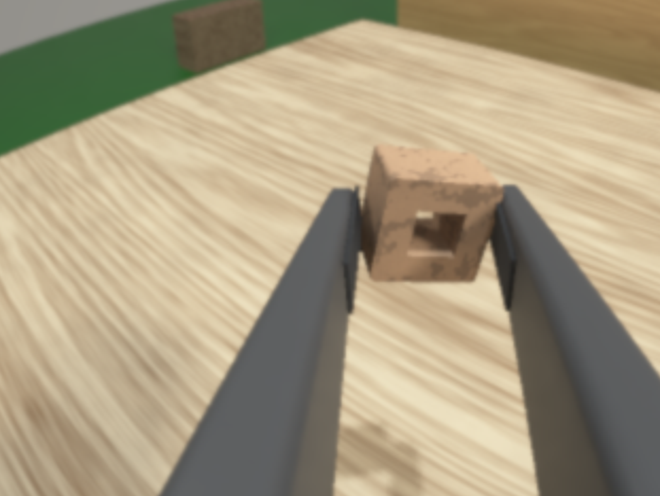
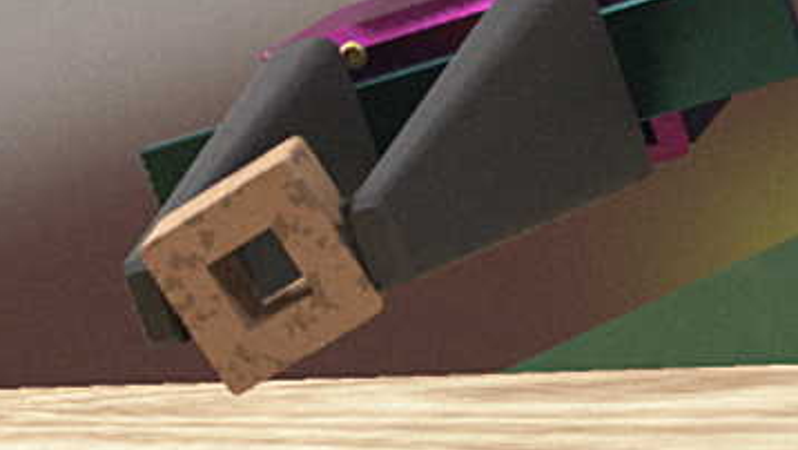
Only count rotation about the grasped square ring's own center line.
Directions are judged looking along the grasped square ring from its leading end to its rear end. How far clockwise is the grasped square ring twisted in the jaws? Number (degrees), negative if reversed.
-13.0
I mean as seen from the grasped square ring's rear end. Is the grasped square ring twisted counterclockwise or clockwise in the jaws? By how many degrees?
Clockwise, 13.0 degrees
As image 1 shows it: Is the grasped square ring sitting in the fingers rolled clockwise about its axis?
Yes
